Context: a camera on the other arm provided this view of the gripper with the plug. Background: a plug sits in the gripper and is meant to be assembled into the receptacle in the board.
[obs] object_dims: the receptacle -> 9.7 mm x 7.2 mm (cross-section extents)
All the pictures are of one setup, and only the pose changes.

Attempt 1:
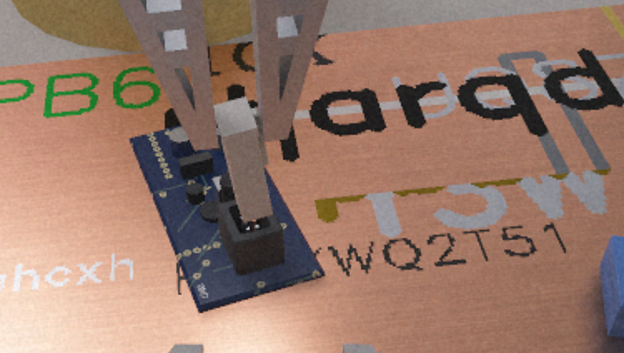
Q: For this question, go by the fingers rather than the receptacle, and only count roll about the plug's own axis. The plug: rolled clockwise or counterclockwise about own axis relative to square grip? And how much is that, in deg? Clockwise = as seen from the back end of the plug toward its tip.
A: counterclockwise, 5°

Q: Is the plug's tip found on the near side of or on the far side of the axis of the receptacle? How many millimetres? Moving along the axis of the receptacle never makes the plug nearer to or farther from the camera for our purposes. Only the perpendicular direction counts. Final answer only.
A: near side, 4.3 mm

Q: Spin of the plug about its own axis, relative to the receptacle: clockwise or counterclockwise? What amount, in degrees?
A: clockwise, 6°

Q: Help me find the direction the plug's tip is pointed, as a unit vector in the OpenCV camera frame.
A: [0.16, 0.62, 0.77]

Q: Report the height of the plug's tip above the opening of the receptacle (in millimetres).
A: 6.8 mm

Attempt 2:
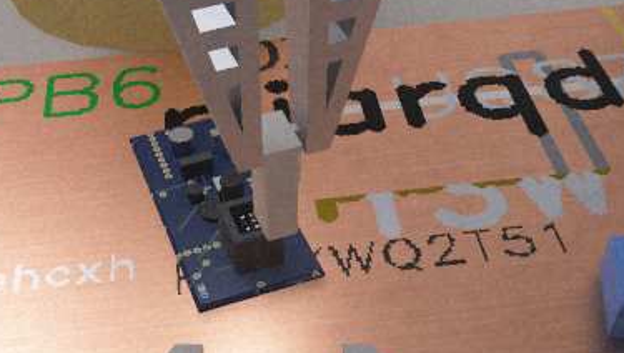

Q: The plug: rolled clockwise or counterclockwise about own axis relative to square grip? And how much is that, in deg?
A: 0°

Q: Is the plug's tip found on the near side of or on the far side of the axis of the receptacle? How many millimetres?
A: near side, 14.0 mm

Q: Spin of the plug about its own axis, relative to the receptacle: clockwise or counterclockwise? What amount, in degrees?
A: 0°

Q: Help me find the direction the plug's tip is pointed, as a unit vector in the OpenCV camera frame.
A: [0.03, 0.60, 0.80]

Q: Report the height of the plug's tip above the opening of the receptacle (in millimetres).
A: 10.6 mm

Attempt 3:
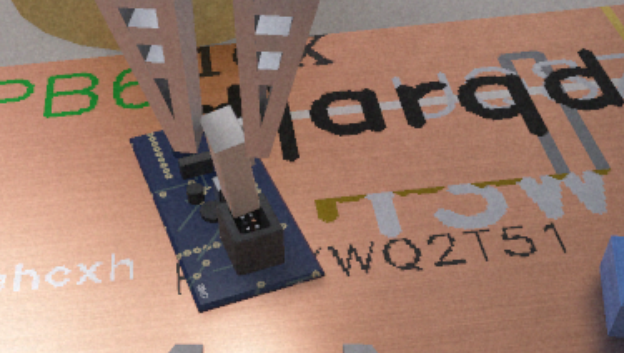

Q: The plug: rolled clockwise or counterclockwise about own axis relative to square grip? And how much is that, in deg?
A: counterclockwise, 29°

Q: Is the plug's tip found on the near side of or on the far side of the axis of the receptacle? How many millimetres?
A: far side, 4.8 mm

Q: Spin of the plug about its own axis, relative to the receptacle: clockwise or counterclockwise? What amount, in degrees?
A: 0°

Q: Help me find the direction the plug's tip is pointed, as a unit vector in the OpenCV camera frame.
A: [0.14, 0.47, 0.87]

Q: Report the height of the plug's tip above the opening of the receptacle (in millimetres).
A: 1.2 mm

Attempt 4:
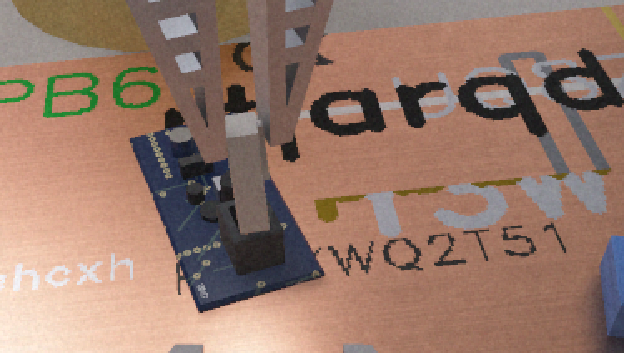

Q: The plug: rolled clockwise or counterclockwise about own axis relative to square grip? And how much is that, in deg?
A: clockwise, 14°

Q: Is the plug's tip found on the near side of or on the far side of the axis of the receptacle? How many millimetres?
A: near side, 3.1 mm

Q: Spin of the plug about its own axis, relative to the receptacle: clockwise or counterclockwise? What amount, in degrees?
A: clockwise, 14°

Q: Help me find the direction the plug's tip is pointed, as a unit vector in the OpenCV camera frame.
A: [0.12, 0.77, 0.63]

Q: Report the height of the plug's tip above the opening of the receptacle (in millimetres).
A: 1.1 mm

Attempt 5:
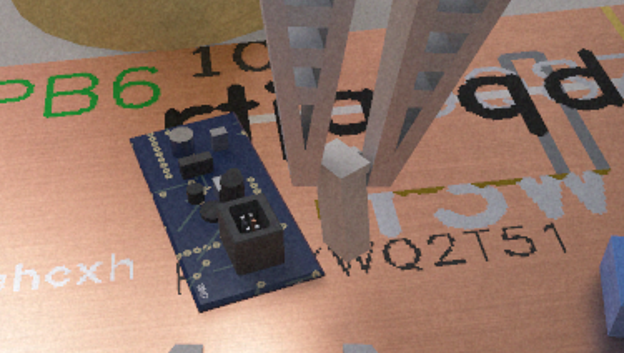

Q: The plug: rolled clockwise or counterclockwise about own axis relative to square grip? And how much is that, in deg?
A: counterclockwise, 27°

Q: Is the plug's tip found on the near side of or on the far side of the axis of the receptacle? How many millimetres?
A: near side, 10.6 mm

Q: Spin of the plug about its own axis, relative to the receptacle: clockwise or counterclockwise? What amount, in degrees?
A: counterclockwise, 14°

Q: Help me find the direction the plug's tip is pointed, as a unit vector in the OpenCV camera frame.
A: [0.14, 0.65, 0.75]

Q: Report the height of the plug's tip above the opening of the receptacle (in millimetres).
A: 0.6 mm

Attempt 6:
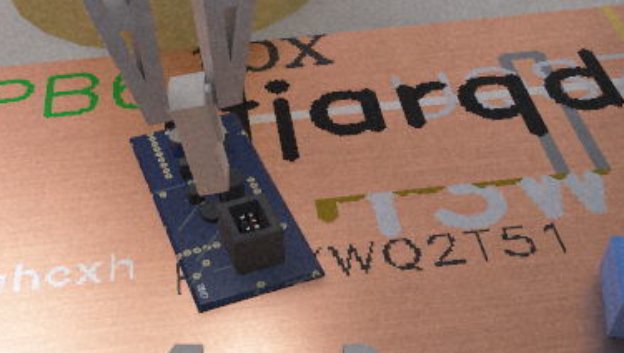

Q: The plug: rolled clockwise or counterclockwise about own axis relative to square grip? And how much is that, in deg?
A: clockwise, 18°

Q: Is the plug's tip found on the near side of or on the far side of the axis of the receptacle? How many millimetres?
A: far side, 1.2 mm

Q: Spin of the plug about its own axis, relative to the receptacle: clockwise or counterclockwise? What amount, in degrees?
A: clockwise, 18°

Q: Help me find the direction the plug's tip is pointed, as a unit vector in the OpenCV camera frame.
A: [0.18, 0.59, 0.78]

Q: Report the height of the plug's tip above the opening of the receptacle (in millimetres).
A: 10.4 mm

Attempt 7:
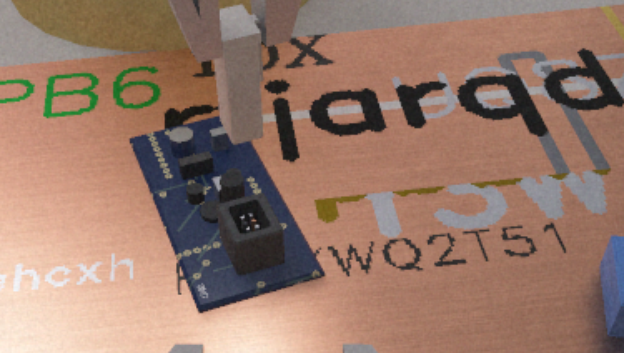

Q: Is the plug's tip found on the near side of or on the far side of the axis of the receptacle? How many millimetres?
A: 0.0 mm

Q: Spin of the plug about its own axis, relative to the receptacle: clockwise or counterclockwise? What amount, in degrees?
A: 0°

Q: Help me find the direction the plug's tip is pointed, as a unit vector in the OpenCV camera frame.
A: [0.05, 0.64, 0.77]

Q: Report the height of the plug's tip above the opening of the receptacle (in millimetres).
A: 23.5 mm

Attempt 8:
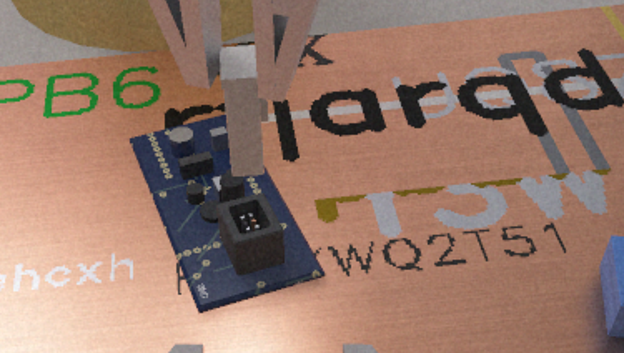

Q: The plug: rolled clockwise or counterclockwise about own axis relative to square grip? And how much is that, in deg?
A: counterclockwise, 20°

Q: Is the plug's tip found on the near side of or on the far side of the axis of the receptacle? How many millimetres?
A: near side, 2.9 mm

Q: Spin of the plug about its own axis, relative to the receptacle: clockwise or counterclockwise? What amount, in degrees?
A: clockwise, 16°

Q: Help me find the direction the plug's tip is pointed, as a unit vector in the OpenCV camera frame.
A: [0.05, 0.64, 0.77]

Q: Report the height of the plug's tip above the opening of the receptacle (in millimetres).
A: 17.4 mm
